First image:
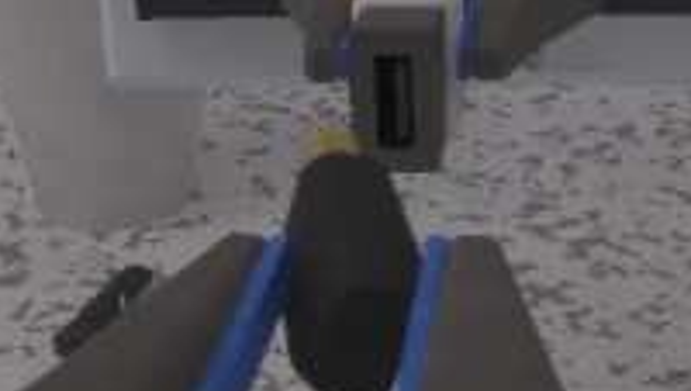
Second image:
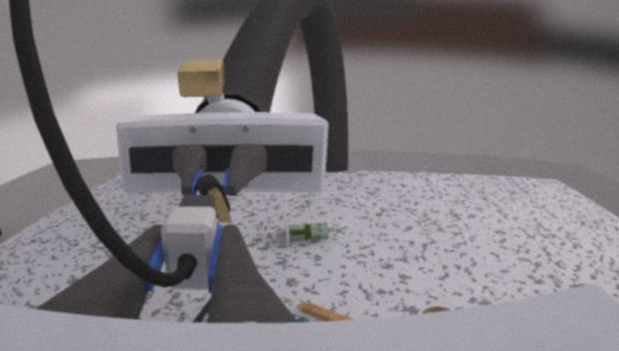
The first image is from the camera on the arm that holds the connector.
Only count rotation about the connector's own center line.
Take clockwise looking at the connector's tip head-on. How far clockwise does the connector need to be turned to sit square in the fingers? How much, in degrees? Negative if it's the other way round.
+20

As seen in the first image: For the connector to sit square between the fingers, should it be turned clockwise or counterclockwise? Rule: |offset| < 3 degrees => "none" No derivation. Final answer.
counterclockwise

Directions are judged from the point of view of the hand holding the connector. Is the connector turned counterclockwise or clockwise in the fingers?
clockwise

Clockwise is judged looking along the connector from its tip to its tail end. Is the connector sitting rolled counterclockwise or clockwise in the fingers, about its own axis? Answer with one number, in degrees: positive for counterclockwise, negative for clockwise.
+20
